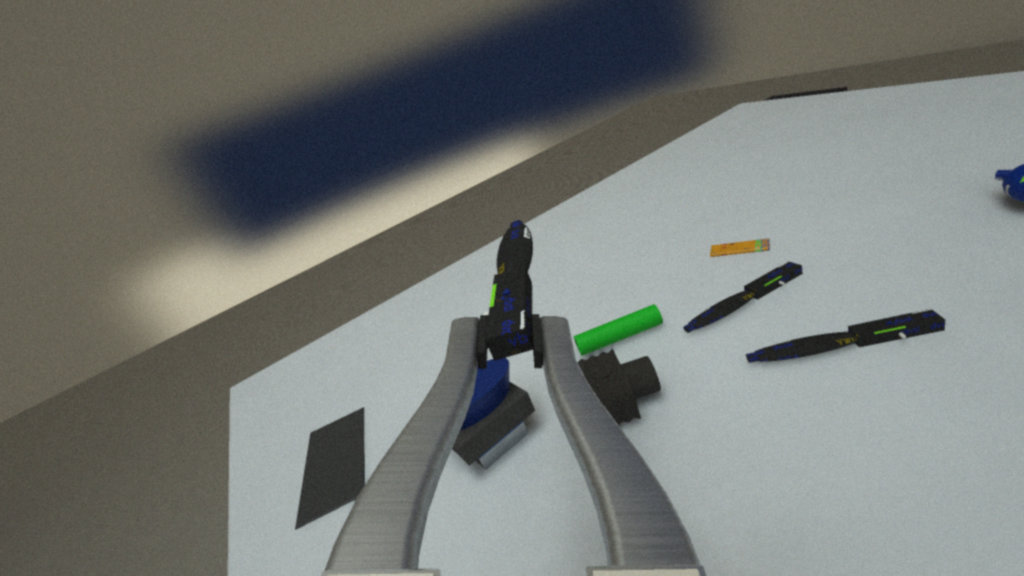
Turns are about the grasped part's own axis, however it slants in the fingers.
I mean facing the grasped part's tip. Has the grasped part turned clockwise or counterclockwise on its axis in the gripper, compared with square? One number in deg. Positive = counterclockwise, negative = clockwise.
-20
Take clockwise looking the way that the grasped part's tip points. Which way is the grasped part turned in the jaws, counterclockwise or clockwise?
Counterclockwise
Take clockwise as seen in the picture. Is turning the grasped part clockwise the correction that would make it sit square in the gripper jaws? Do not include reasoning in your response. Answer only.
Yes
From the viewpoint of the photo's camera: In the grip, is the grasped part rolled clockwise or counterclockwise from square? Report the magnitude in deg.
Counterclockwise, 20 degrees
